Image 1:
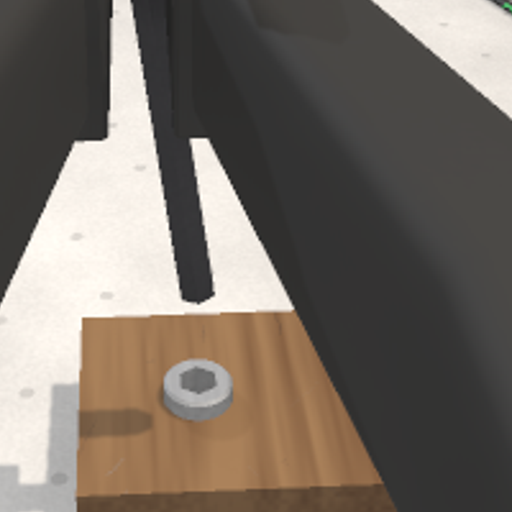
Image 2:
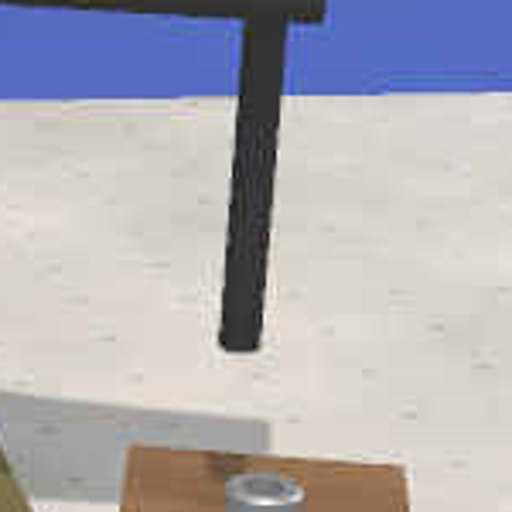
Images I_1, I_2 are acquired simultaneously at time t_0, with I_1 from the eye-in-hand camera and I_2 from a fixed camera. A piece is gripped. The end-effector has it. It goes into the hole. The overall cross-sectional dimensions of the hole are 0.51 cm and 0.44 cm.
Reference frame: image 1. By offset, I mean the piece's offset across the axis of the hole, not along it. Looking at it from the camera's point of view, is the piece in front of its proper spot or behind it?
front
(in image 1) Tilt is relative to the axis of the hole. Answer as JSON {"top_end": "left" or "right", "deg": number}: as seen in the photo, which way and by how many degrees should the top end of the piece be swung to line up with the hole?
{"top_end": "right", "deg": 8}
